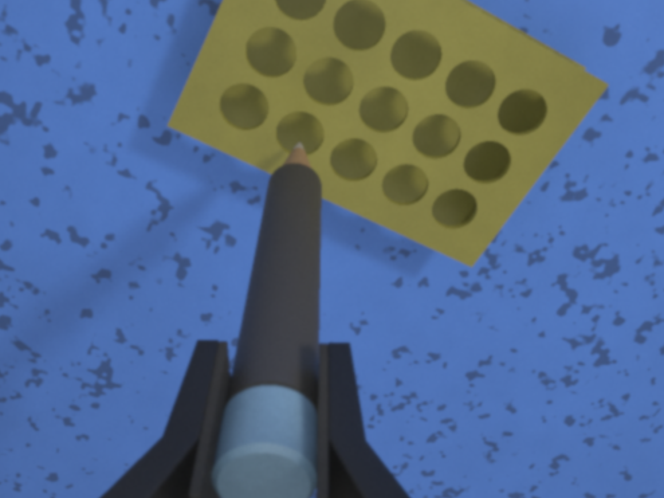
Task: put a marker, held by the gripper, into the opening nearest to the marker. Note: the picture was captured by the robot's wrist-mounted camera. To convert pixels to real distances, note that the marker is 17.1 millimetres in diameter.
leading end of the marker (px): (299, 144)
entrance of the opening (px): (299, 134)
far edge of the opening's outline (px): (297, 156)
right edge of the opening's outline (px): (323, 136)
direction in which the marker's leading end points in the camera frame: [0.00, -0.43, 0.90]
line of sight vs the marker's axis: 23.1°
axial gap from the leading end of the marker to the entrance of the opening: 7 mm
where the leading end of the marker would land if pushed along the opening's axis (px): (300, 137)
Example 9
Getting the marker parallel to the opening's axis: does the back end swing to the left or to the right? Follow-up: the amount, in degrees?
0.0°
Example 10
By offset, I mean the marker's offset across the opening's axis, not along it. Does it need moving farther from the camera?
No.
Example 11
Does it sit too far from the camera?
Yes.
